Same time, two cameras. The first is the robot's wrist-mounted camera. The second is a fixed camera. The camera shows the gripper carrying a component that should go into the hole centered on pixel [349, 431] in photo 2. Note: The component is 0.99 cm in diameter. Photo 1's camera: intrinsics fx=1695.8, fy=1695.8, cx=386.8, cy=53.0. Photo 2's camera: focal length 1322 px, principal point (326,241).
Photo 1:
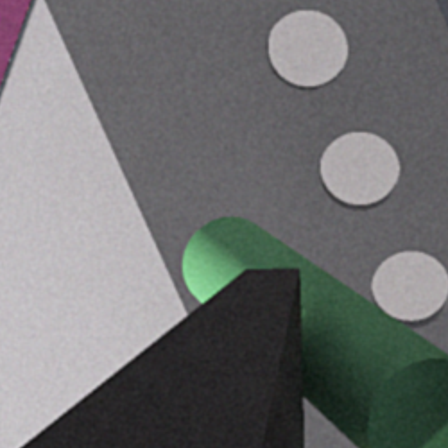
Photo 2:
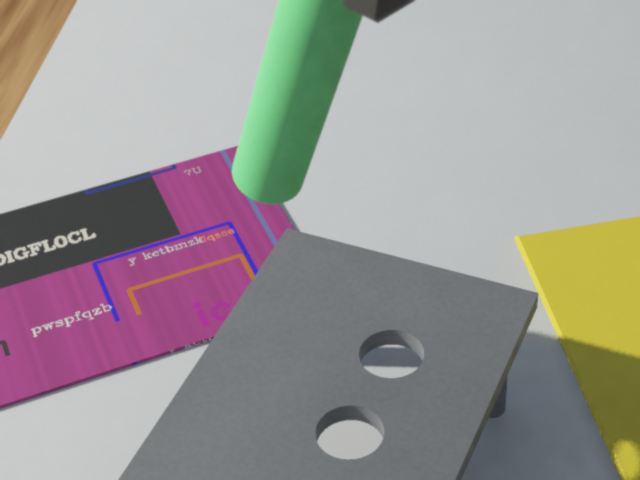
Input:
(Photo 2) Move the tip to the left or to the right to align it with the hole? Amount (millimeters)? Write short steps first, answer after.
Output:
Tip at (268,174), hole at (349,431)
Gap along the axis ≈ 43.7 mm
Pushed straight in, it lands at (289,387)
Its miss has a component of 56.0 px to the left
Scale that way ≈ 6.41 px/mm
Offset = 56.0 / 6.41 = 8.7 mm
Answer: 8.7 mm right

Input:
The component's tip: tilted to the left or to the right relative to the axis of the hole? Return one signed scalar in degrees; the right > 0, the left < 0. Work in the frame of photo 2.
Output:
-15

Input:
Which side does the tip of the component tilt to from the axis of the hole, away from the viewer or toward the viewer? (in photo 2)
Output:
Away

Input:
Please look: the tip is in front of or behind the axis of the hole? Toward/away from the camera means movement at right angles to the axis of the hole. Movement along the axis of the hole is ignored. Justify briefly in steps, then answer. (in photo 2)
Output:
Photo 2: tip at (268,174), hole at (349,431)
Photo 1: tip at (228,262), hole at (359,171)
Let g be the gap along the axis, d the offset away from photo 2's camera, and s the offset to the right in photo 2
s ≈ -8.7 mm
In photo 2 it looks 35.3 mm out along the axis: 0.64 g + 0.77 d + 0.03 s = 35.3
In photo 1 it looks 10.5 mm out along the axis: 0.21 g - 0.57 d - 0.79 s = 10.5
Solving: g = 43.8 mm, d = 9.8 mm
Answer: Behind
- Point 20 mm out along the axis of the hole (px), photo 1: (357,207)
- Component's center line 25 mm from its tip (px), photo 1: (299,318)
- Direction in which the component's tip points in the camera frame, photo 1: [-0.35, -0.09, 0.93]
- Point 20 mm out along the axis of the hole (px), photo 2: (344,342)
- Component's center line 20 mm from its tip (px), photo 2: (298,79)
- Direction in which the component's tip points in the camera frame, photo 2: [-0.22, 0.55, 0.80]
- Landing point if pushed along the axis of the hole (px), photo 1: (258,173)

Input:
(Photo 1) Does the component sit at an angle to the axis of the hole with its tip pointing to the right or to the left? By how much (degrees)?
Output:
20° left
